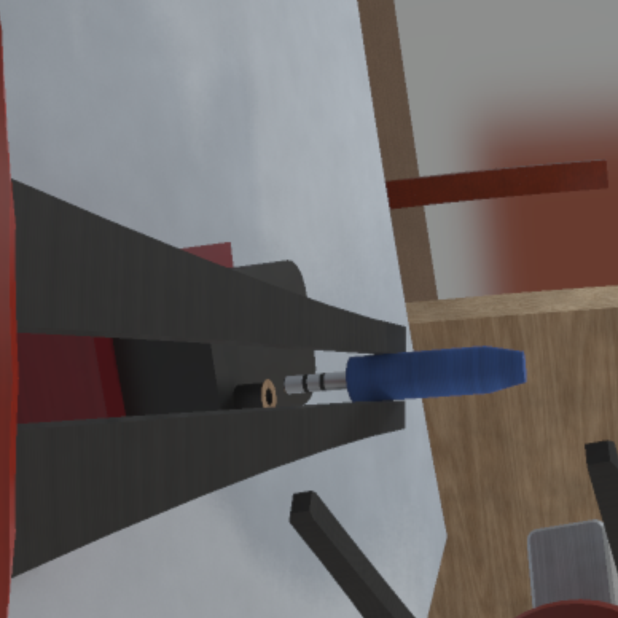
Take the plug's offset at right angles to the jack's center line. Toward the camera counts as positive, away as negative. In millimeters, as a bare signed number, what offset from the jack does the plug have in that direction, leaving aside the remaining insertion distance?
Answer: 8.8
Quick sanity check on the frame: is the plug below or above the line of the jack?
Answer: Above
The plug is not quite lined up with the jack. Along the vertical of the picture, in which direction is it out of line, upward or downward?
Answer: Upward
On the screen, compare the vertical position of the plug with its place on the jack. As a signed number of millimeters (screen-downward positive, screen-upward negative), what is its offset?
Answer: -2.1 mm
